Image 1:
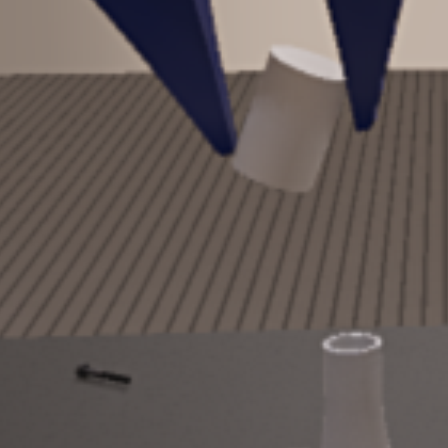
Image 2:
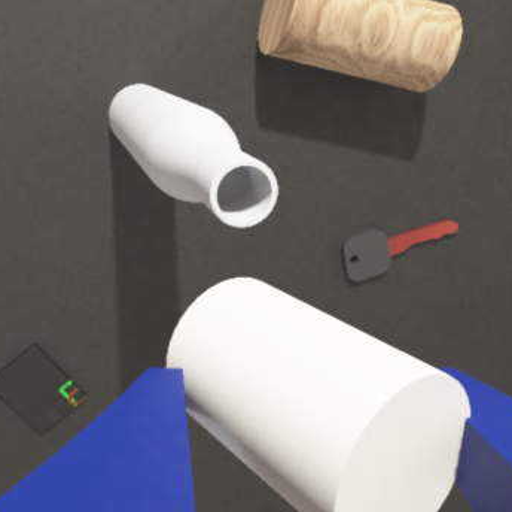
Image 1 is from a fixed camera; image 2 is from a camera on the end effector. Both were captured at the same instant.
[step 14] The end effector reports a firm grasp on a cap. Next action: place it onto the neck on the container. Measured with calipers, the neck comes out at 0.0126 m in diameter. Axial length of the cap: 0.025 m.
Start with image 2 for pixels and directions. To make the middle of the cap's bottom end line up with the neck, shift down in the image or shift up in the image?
Up

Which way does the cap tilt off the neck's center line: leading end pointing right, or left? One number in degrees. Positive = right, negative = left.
-21

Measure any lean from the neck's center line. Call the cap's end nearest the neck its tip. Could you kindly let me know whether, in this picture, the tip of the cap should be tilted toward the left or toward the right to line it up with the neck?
The tip should be tilted toward the right.

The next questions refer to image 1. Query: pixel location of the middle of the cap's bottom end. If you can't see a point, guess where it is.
(271, 174)

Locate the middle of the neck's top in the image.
(351, 342)

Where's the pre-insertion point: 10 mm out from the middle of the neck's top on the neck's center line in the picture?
(350, 298)

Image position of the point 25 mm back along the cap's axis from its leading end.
(311, 64)

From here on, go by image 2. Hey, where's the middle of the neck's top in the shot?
(244, 193)

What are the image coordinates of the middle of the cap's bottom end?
(227, 347)

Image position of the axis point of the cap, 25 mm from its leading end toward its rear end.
(403, 466)

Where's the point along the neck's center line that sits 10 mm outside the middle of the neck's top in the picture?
(263, 207)

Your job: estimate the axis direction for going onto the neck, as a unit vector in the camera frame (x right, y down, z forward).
[-0.18, -0.26, 0.95]

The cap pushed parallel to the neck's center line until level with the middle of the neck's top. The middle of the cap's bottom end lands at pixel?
(165, 245)

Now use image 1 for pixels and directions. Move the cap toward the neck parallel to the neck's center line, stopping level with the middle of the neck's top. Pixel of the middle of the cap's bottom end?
(278, 356)
